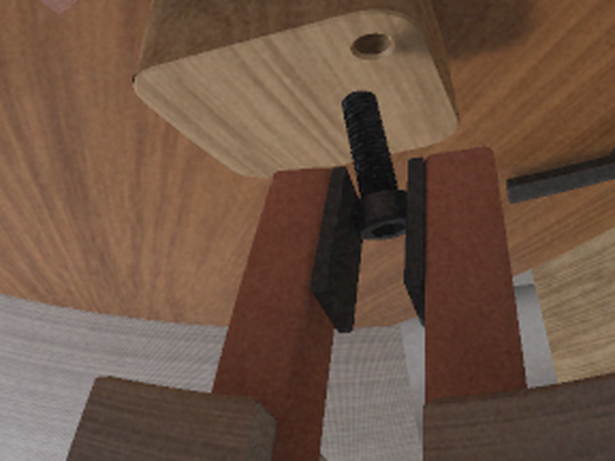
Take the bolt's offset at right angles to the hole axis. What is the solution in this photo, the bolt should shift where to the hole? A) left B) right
B
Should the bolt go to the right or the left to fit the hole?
It should go to the right.
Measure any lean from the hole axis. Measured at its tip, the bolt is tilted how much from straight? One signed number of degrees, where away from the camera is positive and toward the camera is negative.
+3°
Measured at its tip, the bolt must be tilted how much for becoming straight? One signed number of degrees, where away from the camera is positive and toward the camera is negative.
-3°
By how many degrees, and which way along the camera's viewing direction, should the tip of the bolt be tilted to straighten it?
3° toward the camera
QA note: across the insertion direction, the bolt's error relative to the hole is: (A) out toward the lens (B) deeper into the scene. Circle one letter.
B
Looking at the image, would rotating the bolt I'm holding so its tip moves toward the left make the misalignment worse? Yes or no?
Yes
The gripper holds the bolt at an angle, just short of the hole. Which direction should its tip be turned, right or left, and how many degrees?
Right, 6 degrees
